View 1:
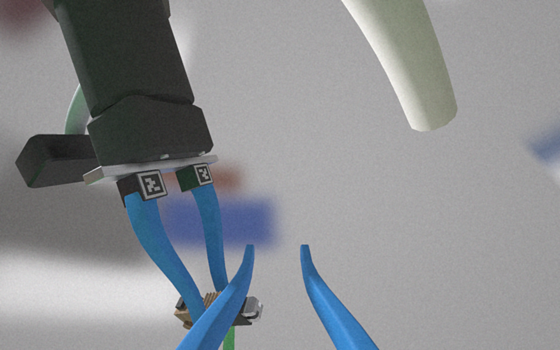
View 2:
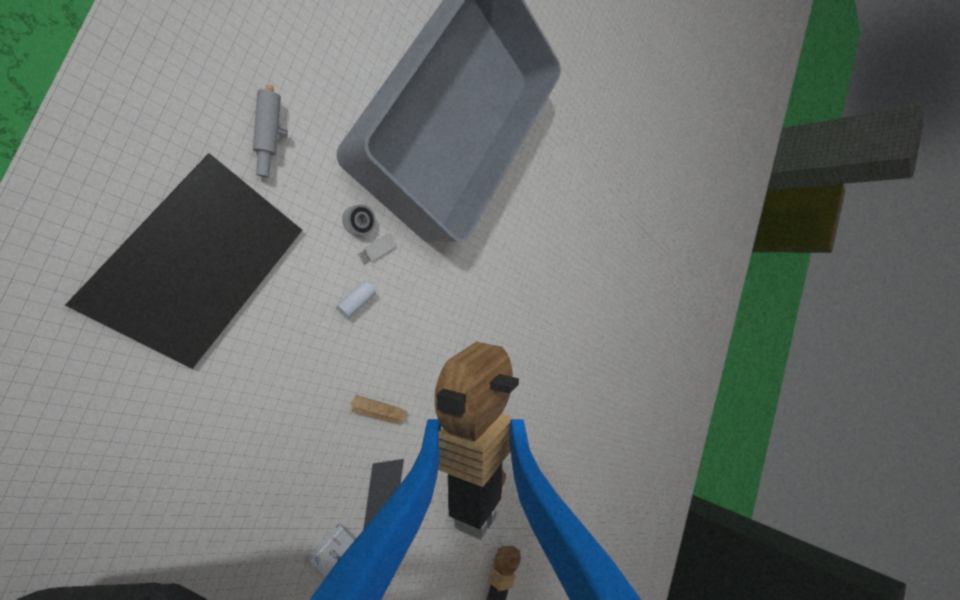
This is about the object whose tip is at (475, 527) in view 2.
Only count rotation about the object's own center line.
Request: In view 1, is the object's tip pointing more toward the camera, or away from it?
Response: toward
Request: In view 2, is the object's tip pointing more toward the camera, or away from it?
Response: away
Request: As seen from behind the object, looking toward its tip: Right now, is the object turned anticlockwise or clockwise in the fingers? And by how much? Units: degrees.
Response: clockwise, 29 degrees
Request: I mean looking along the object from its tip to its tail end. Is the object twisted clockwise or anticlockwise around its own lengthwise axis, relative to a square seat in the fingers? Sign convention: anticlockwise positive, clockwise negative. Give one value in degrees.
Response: 29
